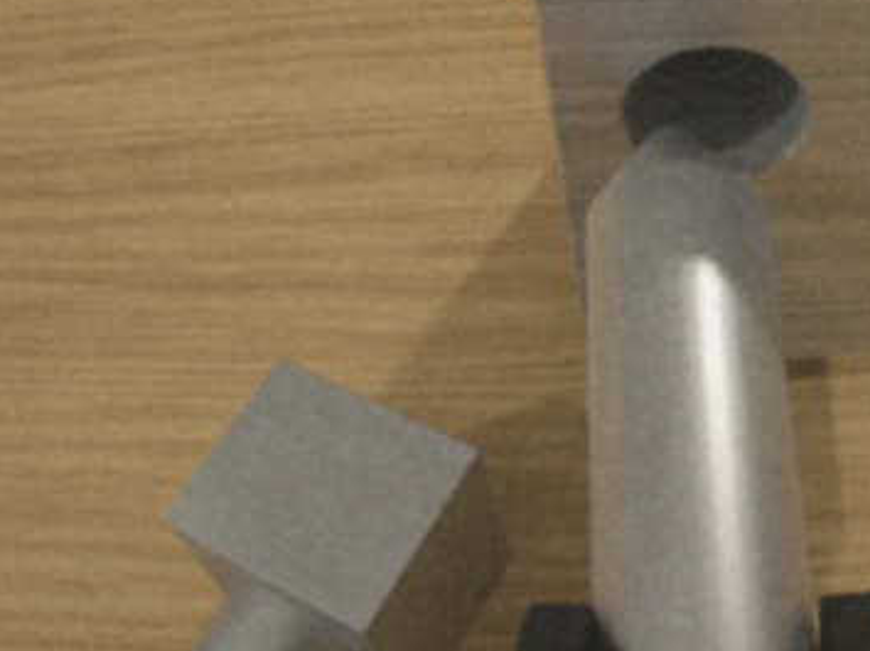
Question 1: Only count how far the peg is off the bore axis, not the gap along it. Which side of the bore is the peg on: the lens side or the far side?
the lens side
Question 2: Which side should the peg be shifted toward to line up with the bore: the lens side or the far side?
the far side
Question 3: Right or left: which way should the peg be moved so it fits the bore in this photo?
right
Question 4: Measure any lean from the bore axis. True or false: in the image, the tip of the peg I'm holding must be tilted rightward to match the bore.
True
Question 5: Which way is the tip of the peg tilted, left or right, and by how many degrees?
Left, 2 degrees
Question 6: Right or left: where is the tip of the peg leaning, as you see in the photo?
left
